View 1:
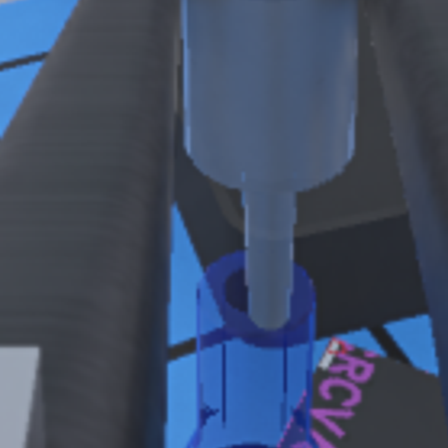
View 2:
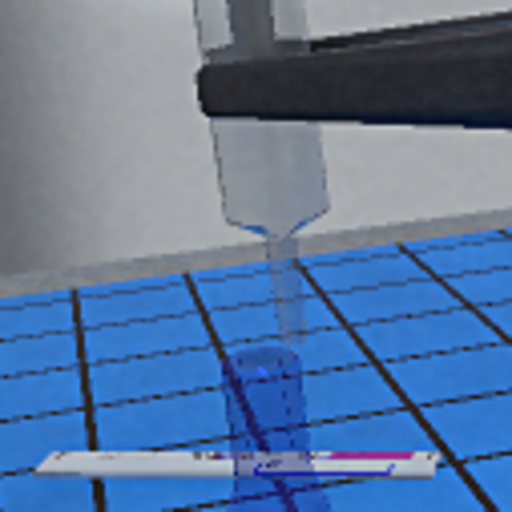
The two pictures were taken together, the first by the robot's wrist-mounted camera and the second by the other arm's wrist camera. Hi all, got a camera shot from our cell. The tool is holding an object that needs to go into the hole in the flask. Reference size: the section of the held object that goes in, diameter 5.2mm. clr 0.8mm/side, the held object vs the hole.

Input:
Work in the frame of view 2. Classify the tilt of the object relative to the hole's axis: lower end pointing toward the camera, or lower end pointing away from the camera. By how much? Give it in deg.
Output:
1° away
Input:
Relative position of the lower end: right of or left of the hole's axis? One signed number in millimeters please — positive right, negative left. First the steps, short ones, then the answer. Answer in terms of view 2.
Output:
Lower end at (294, 341), hole at (259, 358)
Gap along the axis ≈ 2.3 mm
Pushed straight in, it lands at (295, 355)
Its miss has a component of 36.4 px right
Scale that way ≈ 6.39 px/mm
Offset = 36.4 / 6.39 = 5.7 mm
Final answer: 5.7
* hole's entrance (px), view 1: (256, 289)
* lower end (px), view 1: (269, 313)
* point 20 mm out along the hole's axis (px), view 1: (258, 128)
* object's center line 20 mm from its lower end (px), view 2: (277, 216)
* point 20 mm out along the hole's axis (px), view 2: (244, 234)
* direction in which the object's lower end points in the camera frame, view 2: [0.10, 0.93, 0.35]
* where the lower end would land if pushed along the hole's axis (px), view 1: (268, 331)
